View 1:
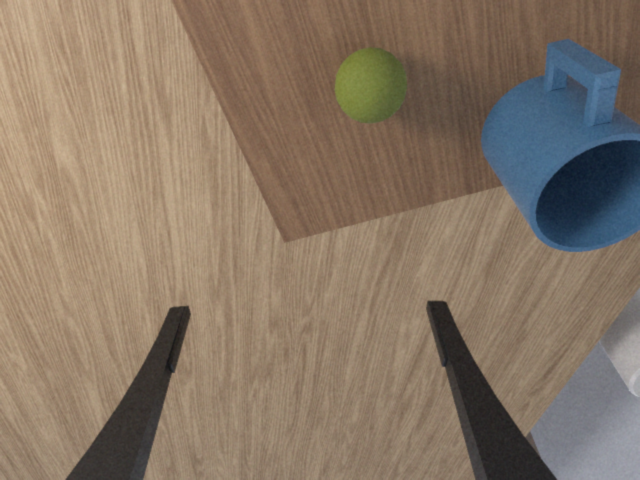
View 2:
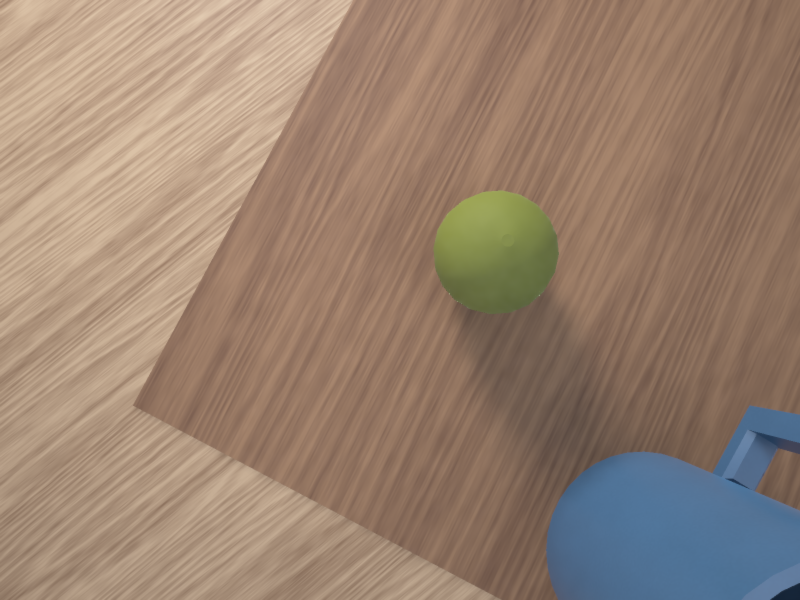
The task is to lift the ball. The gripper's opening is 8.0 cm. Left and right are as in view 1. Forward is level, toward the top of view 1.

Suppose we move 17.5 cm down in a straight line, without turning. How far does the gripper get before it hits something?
About 15.4 cm
